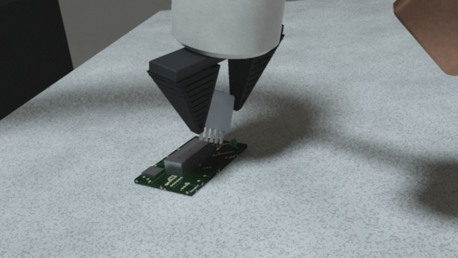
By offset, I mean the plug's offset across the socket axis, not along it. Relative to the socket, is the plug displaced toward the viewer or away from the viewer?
Toward the viewer
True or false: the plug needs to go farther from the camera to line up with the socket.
True
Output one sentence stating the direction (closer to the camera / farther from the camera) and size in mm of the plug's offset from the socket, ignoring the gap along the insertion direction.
The plug is 5.3 mm closer to the camera.
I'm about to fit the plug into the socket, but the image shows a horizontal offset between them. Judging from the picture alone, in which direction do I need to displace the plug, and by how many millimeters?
Left, 13.7 mm.
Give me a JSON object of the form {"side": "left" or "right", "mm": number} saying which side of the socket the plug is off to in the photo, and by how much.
{"side": "right", "mm": 13.7}
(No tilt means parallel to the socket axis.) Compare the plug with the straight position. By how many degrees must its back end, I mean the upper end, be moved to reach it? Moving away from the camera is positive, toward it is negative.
-25°
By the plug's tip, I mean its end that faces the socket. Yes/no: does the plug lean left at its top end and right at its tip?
no
